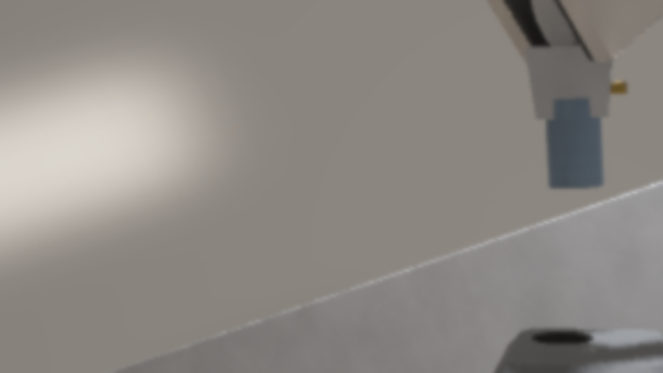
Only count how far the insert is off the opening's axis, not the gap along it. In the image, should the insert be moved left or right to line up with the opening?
Left

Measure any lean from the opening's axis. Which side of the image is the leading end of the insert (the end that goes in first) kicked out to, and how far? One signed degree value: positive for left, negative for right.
-3°

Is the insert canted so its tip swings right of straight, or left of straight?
Right

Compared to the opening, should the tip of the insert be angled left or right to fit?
Left.
